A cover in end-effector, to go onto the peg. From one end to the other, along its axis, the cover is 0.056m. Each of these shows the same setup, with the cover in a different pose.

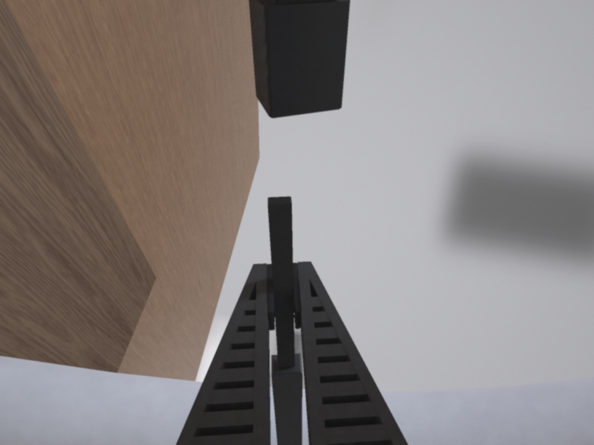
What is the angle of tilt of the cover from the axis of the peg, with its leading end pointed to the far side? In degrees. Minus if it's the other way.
4
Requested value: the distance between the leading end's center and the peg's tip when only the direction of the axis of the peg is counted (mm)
23

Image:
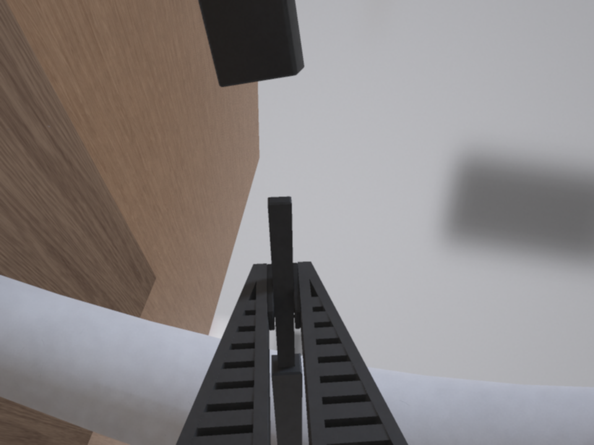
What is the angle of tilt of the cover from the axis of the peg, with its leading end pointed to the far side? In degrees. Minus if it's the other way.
-9
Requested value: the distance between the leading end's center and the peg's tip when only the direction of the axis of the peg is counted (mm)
28

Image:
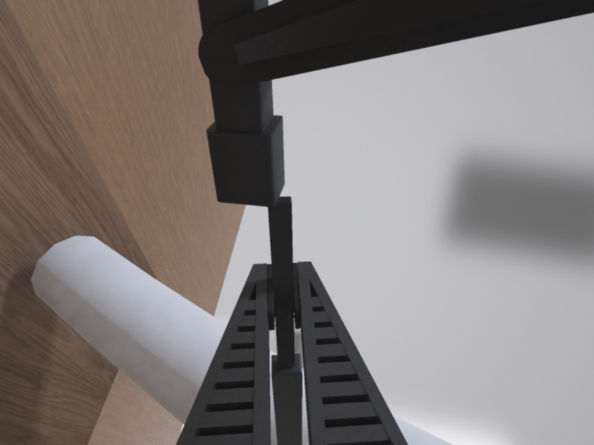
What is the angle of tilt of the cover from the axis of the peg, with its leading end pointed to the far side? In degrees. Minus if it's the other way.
0
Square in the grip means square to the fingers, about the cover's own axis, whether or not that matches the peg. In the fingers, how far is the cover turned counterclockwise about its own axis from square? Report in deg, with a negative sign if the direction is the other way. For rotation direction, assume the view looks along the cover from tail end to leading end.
14
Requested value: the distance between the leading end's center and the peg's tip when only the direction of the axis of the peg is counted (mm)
0

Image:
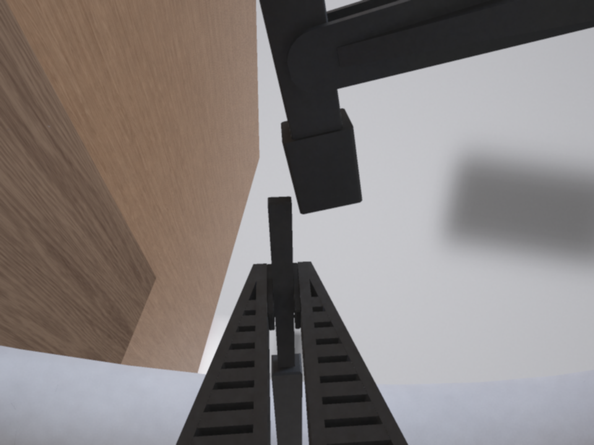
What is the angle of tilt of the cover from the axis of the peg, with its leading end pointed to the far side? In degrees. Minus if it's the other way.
1
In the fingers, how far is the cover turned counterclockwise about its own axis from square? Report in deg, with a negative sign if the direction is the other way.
0
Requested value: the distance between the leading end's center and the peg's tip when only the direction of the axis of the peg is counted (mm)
1

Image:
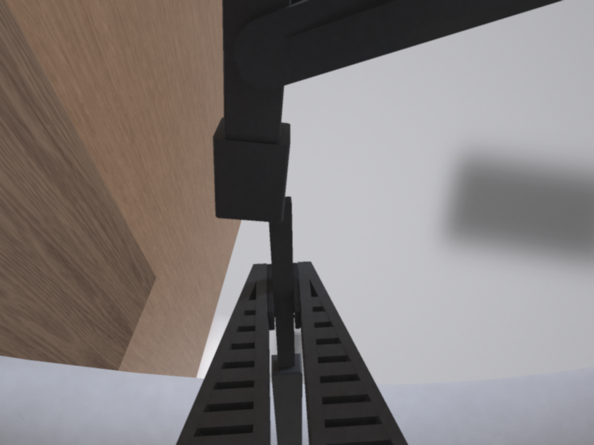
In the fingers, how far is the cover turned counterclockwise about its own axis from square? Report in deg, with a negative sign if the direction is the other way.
-3
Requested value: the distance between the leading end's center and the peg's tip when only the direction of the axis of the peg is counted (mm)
2

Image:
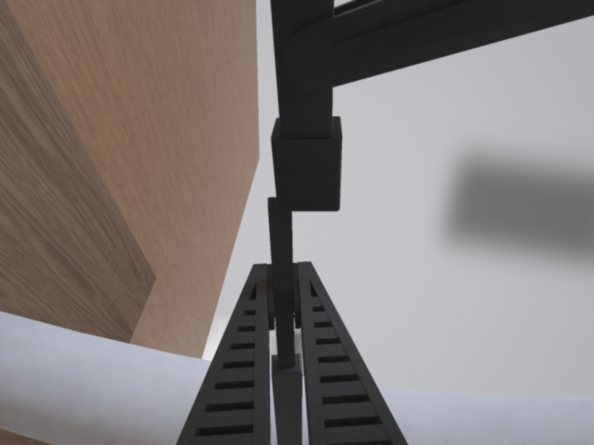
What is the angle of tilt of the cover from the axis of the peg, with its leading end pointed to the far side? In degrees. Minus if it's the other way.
1
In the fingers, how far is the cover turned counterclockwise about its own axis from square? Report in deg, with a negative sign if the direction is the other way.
0
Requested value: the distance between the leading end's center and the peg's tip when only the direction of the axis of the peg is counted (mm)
1
